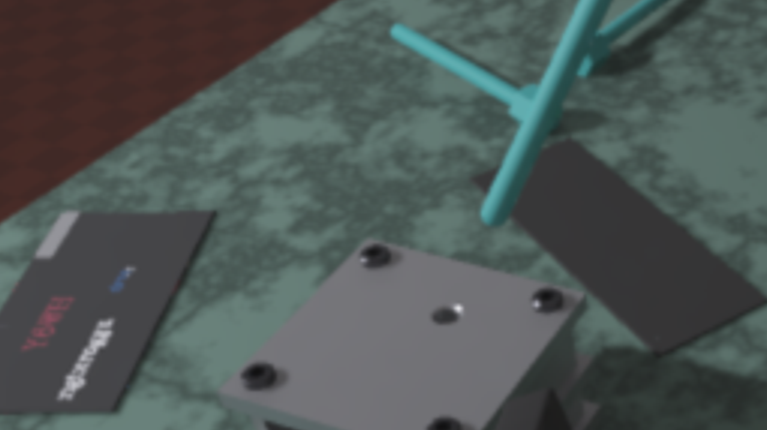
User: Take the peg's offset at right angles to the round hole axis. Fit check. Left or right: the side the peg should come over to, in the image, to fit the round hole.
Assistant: Left
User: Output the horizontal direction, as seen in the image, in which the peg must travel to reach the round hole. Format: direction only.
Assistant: left
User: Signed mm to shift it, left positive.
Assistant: 11.2 mm
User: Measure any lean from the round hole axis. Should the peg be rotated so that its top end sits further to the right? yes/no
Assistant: no
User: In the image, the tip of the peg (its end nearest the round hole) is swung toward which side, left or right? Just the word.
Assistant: left
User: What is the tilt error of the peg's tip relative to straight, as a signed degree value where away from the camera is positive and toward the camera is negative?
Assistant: -10°
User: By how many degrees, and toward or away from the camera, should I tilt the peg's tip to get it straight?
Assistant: 10 degrees, away from the camera.
